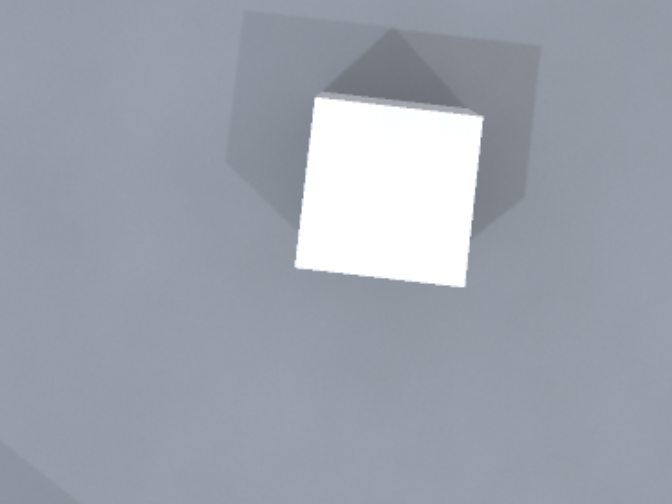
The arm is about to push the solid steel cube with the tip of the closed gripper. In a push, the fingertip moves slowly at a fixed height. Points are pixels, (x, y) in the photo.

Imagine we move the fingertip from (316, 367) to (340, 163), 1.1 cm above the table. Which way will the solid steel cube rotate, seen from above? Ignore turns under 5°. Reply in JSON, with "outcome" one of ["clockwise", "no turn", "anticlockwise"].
{"outcome": "clockwise"}

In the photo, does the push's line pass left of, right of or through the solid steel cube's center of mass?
Left of it

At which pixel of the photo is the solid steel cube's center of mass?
(387, 181)

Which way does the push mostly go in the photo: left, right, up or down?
up
